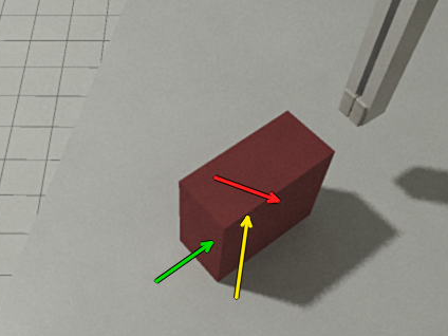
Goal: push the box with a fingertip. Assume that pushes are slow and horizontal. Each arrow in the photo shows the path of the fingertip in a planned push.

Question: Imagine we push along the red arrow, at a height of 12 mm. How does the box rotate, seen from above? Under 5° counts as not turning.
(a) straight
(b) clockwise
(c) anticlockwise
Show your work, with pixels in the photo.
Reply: The push goes from [215, 177] to [277, 200].
In the photo, it goes mostly right.
The center of mass is at [251, 199]. Projected to the push's height, it's at [247, 216].
The push's line passes above the center of mass.
Pushing right, above the center of mass, turns it clockwise.
Answer: b
